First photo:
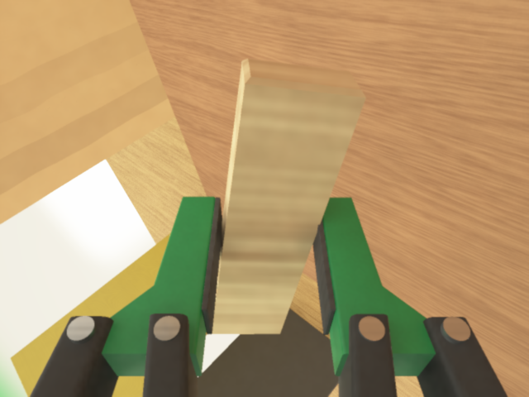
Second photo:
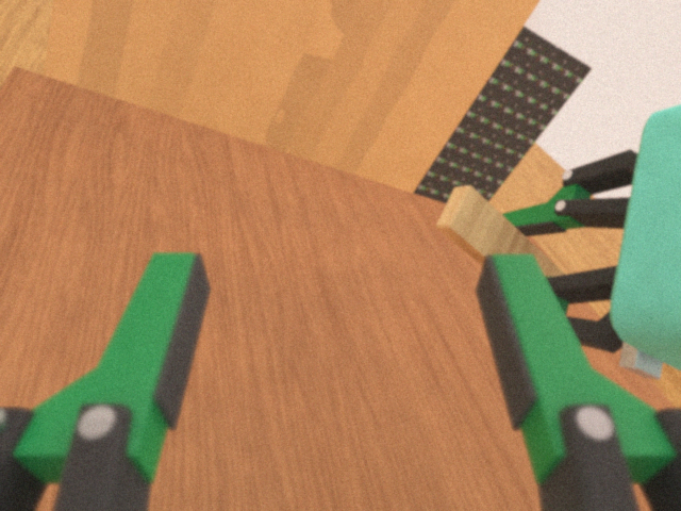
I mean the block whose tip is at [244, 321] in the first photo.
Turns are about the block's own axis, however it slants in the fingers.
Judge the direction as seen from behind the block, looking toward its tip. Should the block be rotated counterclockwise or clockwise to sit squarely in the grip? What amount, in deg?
Clockwise, 5°
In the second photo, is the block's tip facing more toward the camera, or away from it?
Toward
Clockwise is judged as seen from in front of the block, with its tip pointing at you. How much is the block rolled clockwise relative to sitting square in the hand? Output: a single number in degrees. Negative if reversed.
5
